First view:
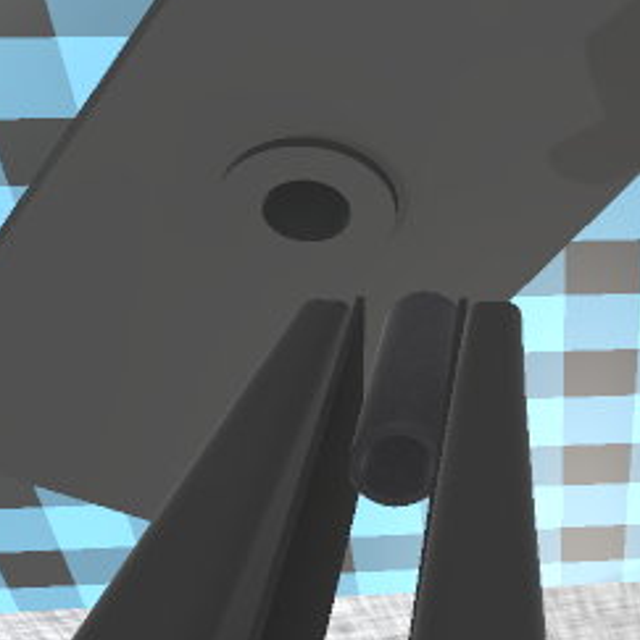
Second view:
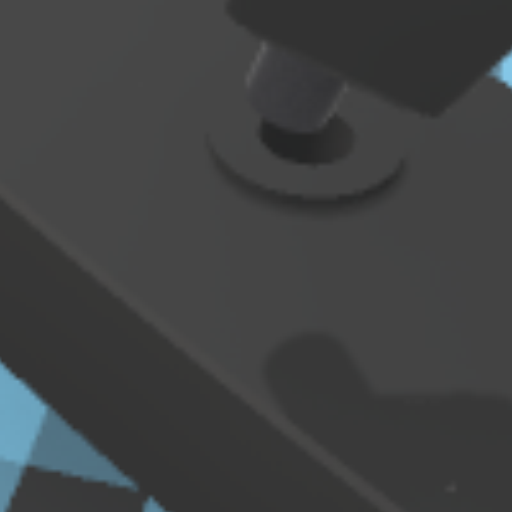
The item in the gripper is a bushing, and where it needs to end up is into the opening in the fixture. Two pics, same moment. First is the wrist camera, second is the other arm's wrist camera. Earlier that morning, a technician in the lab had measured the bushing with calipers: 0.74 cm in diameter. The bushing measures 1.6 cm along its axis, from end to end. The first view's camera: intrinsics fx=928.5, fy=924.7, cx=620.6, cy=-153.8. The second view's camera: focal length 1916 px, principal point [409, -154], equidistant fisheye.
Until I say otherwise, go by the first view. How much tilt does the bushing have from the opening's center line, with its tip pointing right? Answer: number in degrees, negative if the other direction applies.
3.4
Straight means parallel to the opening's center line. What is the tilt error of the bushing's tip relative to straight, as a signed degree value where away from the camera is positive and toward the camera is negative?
+16.9°
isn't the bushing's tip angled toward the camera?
no
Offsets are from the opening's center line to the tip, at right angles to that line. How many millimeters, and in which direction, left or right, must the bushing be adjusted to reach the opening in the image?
13.4 mm, left
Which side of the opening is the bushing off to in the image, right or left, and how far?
Right, 13.4 mm
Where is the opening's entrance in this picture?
[306, 211]
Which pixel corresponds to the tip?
[424, 327]
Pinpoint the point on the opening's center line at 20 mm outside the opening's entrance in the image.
[248, 402]
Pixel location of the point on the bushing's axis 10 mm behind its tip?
[408, 411]
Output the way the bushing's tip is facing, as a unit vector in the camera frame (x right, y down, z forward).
[-0.08, -0.17, 0.98]
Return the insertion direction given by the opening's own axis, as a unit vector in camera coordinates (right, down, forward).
[-0.06, -0.45, 0.89]
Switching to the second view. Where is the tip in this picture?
[287, 100]
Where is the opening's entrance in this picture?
[307, 135]
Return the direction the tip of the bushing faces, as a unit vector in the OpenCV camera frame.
[-0.41, 0.78, 0.46]
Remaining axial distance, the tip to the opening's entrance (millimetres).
13.2 mm
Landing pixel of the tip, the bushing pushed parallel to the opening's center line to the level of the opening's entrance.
[272, 224]
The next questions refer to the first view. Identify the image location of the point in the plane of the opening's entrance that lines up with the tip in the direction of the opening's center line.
[441, 213]
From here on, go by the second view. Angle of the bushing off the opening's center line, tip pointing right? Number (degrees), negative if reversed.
-17.0
